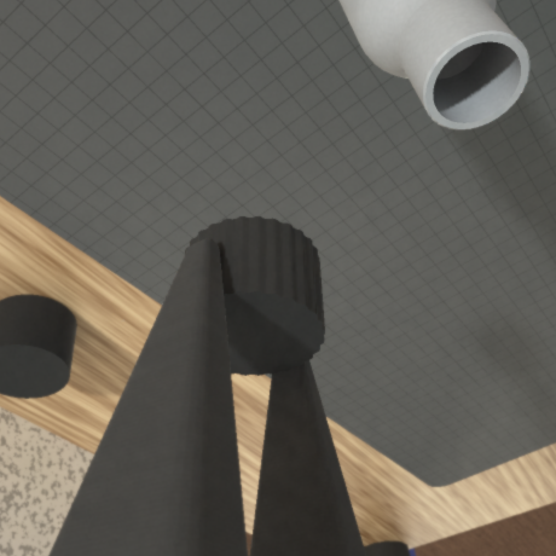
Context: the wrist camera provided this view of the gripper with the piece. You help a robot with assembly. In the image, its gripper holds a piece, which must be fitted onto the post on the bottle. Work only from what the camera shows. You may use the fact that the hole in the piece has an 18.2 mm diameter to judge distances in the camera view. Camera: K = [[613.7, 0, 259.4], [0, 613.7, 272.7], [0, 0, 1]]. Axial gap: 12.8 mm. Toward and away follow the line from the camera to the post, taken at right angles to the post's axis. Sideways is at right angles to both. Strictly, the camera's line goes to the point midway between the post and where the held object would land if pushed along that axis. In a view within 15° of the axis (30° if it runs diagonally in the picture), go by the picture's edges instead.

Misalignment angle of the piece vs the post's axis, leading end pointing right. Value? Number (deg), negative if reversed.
7
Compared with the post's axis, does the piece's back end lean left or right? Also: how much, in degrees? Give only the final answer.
Left, 7°
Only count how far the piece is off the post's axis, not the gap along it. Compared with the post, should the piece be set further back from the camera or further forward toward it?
Further forward
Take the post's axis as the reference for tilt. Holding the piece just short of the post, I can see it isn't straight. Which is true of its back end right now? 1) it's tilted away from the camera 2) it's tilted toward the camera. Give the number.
1
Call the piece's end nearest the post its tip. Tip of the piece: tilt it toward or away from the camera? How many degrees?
Away, 2°
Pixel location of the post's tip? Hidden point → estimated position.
(476, 84)
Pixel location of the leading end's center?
(251, 264)
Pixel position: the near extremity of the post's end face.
(469, 36)
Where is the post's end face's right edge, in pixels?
(530, 63)
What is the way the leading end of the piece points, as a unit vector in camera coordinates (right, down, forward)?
[0.01, -0.77, 0.64]
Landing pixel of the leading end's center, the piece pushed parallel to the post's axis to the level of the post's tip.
(245, 216)
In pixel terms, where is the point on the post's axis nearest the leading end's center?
(506, 127)
